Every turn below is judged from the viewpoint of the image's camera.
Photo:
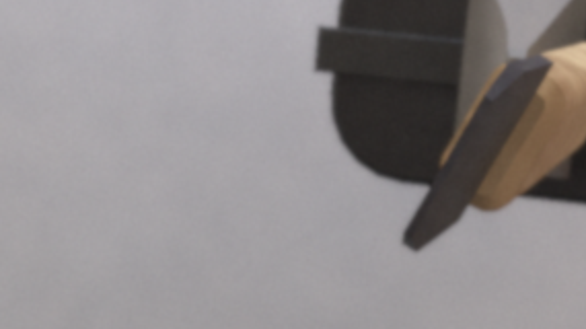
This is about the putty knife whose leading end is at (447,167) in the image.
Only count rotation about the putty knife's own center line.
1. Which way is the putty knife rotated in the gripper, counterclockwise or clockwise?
Clockwise
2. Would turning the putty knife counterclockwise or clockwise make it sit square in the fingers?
Counterclockwise
